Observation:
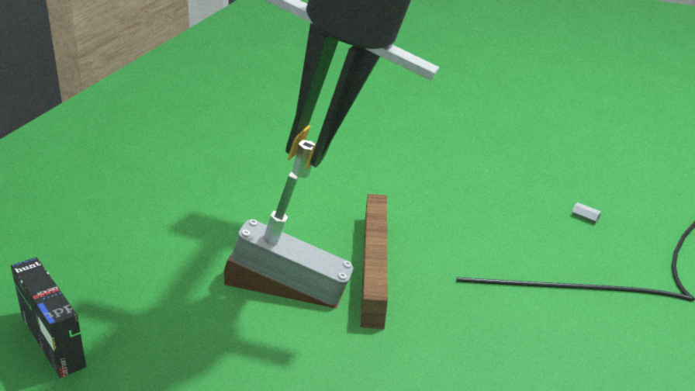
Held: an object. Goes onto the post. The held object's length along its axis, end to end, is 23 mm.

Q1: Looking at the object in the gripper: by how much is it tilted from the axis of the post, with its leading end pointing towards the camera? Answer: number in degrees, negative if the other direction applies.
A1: +3
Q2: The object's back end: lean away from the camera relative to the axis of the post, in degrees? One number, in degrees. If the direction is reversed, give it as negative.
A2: +3
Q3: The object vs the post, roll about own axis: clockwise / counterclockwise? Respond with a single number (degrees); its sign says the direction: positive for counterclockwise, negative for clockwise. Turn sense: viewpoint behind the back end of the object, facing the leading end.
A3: -7
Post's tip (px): (293, 175)
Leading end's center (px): (300, 173)
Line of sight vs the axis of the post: 57°
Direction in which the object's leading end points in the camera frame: [-0.25, 0.83, 0.50]
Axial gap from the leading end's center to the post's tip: 2 mm
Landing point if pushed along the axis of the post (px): (299, 175)
